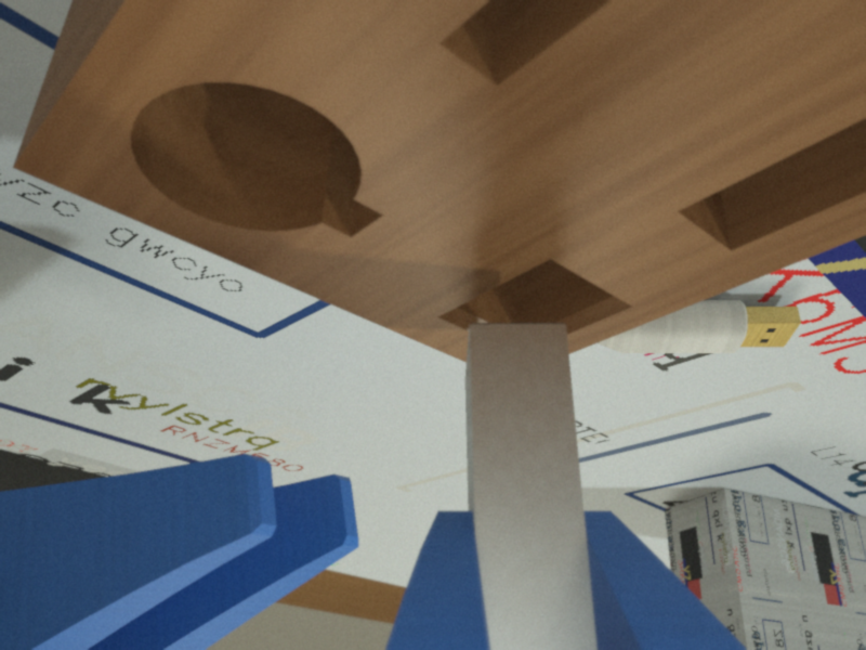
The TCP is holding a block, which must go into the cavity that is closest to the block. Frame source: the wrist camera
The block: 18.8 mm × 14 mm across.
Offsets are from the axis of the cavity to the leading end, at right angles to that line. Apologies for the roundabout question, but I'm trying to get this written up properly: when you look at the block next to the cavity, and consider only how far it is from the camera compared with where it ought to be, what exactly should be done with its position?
Move it farther from the camera

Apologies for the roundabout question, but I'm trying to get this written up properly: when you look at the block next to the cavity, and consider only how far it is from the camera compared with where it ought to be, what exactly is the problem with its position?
It's too close to the camera

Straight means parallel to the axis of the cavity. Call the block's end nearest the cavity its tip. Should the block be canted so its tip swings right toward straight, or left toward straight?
Right

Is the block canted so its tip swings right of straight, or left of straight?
Left

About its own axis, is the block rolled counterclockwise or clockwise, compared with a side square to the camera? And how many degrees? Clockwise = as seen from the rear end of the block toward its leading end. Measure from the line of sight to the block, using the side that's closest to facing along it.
6° clockwise

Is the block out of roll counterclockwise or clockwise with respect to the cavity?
Counterclockwise

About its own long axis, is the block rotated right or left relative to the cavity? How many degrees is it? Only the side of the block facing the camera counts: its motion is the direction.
42° left
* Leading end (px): (512, 350)
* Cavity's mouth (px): (533, 312)
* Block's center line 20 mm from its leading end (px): (519, 475)
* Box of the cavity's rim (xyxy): [454, 269, 615, 347]
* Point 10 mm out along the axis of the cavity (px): (535, 368)
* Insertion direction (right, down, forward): [0.03, -0.88, 0.48]
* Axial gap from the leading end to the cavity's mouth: 7.8 mm
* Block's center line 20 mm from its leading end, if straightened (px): (514, 475)
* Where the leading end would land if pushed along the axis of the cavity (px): (511, 307)
